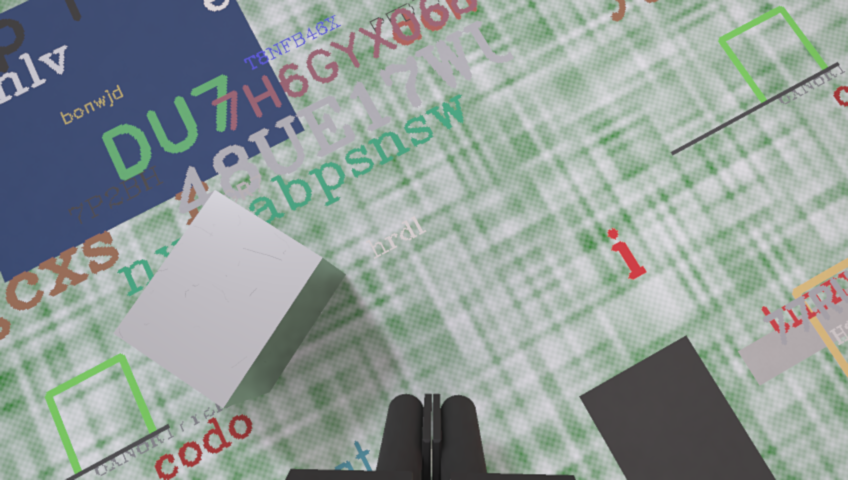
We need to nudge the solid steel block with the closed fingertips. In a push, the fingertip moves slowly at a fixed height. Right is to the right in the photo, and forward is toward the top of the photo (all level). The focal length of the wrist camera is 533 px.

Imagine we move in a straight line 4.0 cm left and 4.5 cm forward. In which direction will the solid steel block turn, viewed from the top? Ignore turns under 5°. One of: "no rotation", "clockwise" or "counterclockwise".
counterclockwise
